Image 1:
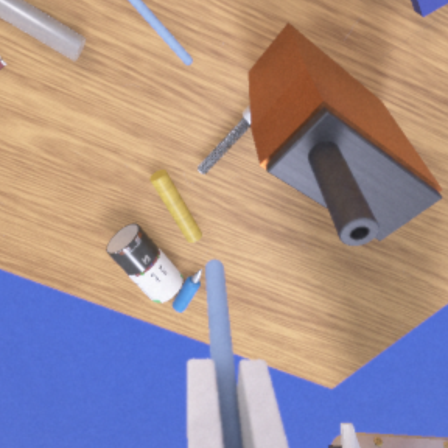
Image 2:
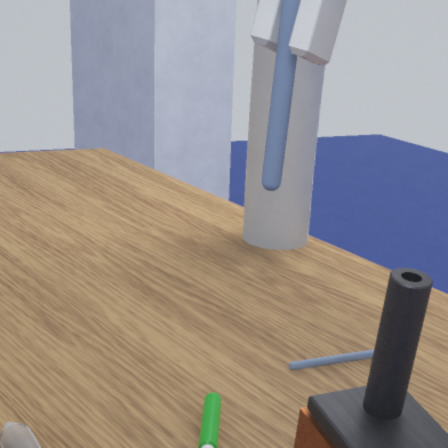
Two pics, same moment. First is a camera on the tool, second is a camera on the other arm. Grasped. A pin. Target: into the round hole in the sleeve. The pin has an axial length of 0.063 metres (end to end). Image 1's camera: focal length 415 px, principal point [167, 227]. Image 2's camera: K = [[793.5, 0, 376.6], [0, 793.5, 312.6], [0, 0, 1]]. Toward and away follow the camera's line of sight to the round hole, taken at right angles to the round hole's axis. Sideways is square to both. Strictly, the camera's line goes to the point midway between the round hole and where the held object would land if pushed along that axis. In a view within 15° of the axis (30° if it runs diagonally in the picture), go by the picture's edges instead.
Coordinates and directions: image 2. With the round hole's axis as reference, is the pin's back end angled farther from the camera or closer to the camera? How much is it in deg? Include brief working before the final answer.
If it were straight, the pin would be seen about 69° from end-on
It's seen about 69° from end-on
Its back end leans 69 - 69 = 0°
Final answer: 0 degrees
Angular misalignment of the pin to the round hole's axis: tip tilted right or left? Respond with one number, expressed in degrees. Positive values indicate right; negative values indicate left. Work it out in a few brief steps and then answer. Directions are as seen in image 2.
Tip at [270, 190]
30 mm back along its center line: [283, 80]
If it were straight, that would be at [283, 80]
The difference has a component of 0.0 px left
At about 3.95 px/mm, that's 0.0 / 3.95 = 0.0 mm
Its back end leans asin(0.0 / 30) = 0° that way
Final answer: 0
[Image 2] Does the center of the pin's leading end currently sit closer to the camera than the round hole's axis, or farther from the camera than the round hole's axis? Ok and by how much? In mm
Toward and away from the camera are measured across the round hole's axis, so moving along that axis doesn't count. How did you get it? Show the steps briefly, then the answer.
Image 2: tip at [270, 190], round hole at [411, 277]
Image 1: tip at [214, 261], round hole at [359, 233]
Let g be the gap along the axis, d the offset away from image 2's camera, and s the offset to the right in image 2
s ≈ -41.3 mm
In image 2 it looks 14.8 mm out along the axis: 0.91 g + 0.42 d + 0.05 s = 14.8
In image 1 it looks -6.9 mm out along the axis: 0.75 g - 0.65 d + 0.1 s = -6.9
Solving: g = 10.8 mm, d = 16.7 mm
Final answer: 16.7 mm farther
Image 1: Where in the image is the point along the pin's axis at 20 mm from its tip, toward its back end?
[219, 320]
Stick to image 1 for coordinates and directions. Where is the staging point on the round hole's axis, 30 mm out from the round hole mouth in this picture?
[397, 316]
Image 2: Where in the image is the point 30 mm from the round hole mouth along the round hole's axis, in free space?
[435, 169]
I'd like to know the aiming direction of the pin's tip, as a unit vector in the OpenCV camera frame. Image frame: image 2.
[-0.18, 0.87, 0.47]
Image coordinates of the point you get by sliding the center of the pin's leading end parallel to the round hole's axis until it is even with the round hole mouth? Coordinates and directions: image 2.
[265, 226]
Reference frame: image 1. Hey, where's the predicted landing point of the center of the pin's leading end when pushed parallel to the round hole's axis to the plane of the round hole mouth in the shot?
[211, 235]
